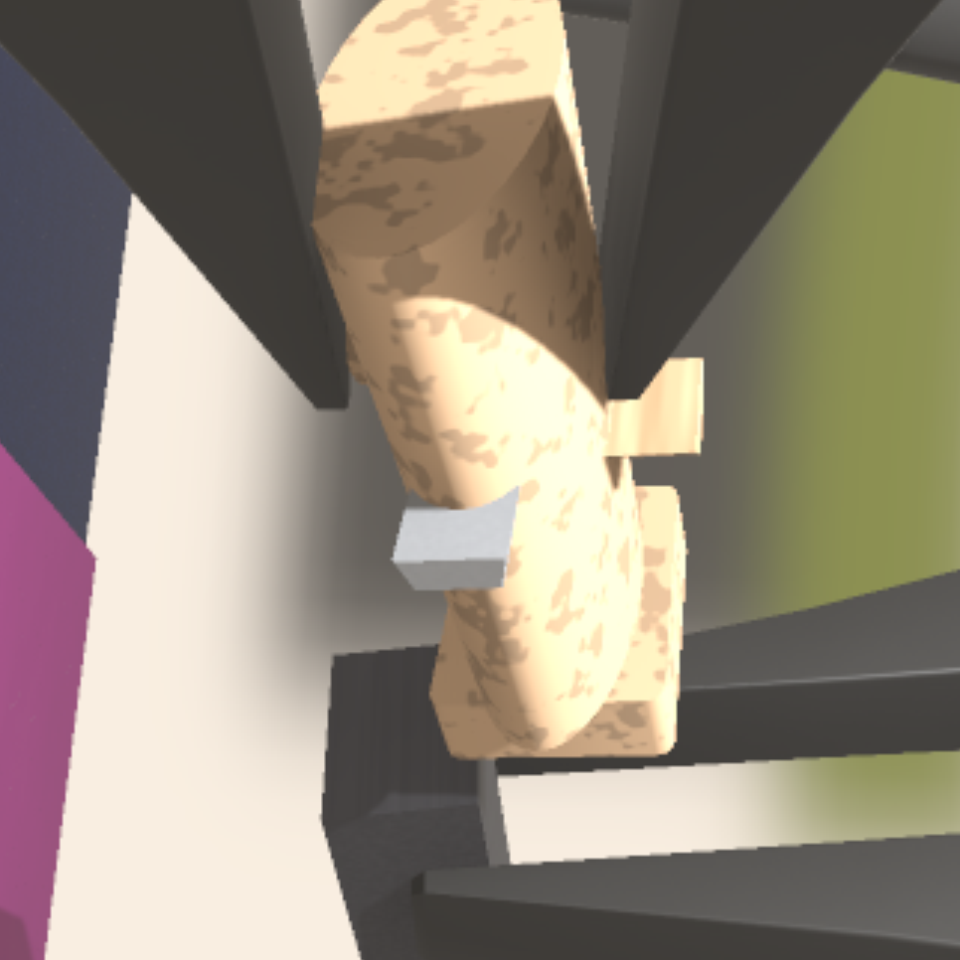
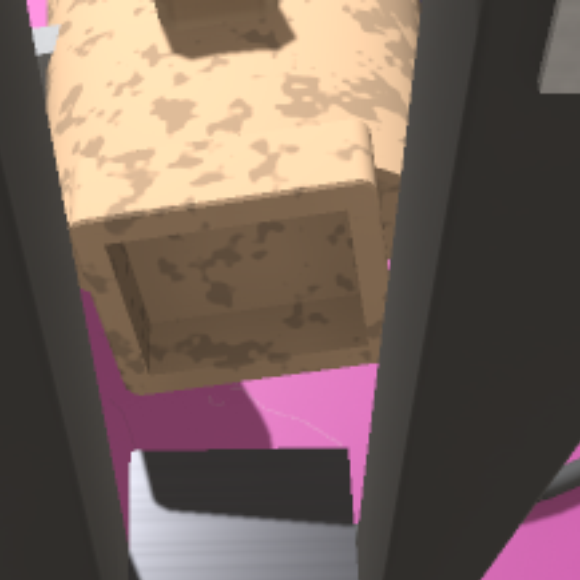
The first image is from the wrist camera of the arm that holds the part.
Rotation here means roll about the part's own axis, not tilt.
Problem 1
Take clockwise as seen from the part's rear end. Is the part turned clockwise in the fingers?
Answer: Yes

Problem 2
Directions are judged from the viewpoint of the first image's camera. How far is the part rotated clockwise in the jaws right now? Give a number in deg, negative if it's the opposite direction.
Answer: 10

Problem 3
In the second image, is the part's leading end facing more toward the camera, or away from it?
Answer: Toward
